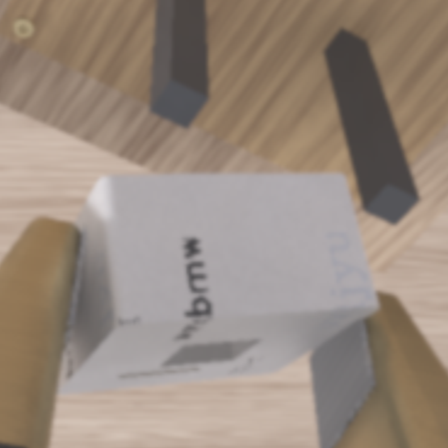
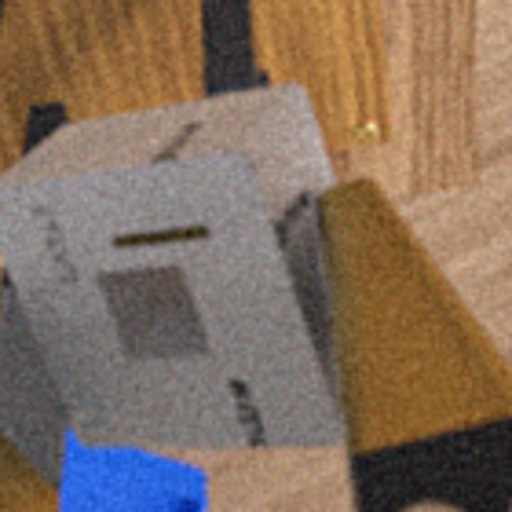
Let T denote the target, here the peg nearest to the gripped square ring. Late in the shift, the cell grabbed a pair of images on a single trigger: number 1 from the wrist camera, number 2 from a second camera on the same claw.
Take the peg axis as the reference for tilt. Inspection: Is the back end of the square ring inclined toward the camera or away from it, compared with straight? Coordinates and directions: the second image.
The back end is inclined 17° toward the camera.

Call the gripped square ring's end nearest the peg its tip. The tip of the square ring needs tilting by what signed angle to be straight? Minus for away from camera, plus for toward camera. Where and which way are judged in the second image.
+17°

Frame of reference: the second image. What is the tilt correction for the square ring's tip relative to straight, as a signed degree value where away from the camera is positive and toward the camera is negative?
-17°

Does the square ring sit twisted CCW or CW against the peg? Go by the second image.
It sits twisted 13° CCW.

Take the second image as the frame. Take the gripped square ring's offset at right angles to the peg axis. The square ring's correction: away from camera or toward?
Away from the camera.

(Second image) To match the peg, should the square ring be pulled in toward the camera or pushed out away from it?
Pushed out

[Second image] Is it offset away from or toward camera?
Toward

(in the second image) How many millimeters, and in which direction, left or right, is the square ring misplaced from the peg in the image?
3 mm, left

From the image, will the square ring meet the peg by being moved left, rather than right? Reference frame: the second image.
No

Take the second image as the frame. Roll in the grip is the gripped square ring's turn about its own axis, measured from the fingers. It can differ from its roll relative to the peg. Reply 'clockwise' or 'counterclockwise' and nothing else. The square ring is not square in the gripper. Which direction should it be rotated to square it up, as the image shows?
counterclockwise

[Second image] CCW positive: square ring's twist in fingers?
-4°

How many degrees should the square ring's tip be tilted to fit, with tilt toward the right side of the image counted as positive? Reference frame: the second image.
-23°

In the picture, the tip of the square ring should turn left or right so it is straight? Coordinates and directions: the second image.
left

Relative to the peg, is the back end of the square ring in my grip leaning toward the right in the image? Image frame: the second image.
No
